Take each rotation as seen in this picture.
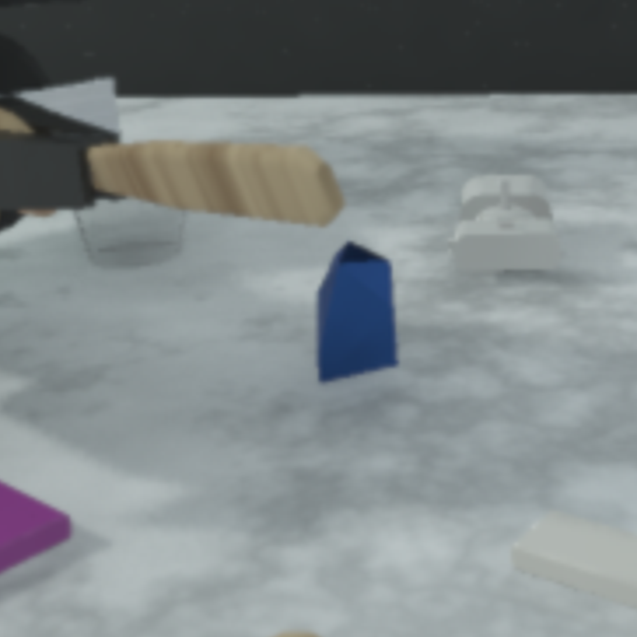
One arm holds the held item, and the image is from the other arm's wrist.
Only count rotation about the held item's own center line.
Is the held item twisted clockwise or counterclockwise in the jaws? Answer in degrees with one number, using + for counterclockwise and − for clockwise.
18

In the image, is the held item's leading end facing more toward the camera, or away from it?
toward
